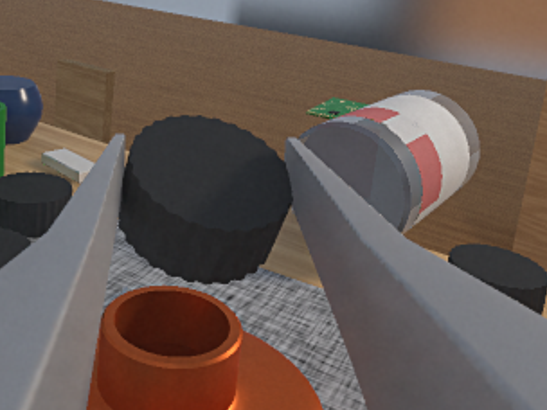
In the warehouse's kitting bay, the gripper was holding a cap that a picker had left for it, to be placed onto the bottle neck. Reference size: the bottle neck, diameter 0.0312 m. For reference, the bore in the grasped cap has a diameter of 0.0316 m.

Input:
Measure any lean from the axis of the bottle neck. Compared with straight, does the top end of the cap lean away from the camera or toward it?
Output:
toward
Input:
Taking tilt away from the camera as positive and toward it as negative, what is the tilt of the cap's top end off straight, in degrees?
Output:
-20°
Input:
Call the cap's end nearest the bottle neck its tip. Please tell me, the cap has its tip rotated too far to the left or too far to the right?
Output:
Too far to the left.
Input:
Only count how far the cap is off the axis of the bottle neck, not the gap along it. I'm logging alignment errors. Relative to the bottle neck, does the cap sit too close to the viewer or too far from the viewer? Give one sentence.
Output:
It sits too far from the viewer.
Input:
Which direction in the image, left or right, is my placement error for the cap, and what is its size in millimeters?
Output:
Right, 2.8 mm
